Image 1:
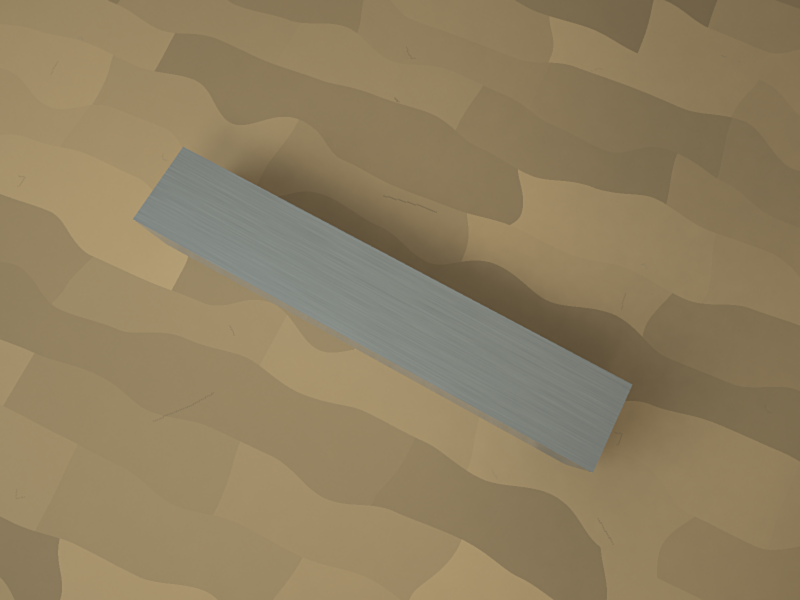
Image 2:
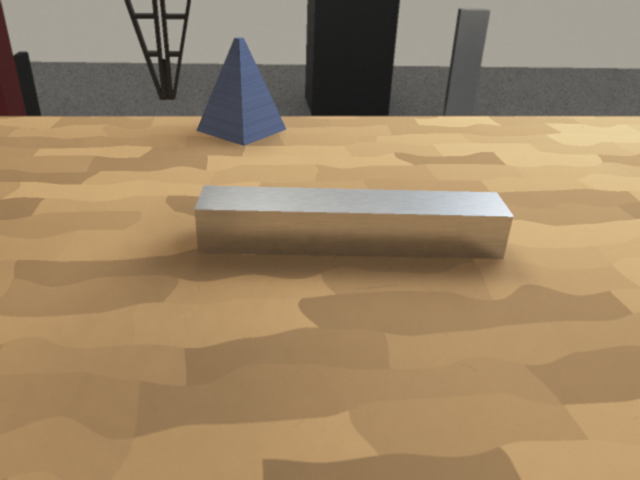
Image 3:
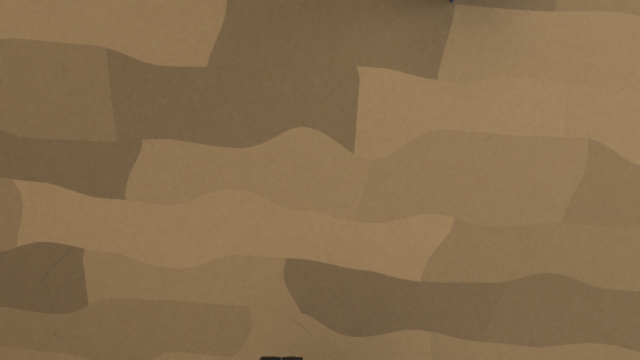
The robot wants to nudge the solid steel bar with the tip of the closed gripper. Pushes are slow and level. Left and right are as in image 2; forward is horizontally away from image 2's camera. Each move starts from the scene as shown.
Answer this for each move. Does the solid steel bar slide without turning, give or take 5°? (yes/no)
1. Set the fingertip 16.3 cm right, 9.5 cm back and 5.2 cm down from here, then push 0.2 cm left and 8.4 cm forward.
no
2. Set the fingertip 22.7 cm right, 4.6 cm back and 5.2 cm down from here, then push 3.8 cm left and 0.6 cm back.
yes
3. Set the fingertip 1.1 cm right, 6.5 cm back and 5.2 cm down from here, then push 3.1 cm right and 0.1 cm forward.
yes
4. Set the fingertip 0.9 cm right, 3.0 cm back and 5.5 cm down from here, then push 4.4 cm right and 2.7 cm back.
no
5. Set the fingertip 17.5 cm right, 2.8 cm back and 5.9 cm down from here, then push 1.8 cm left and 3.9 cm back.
no
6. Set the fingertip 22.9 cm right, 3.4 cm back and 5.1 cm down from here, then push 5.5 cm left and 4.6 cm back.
no
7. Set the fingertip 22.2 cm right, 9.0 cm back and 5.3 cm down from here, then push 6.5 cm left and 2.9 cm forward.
no
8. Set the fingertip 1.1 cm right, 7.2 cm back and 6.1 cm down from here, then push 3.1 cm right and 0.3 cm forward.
yes
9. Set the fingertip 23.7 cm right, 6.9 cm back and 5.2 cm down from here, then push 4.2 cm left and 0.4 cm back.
yes
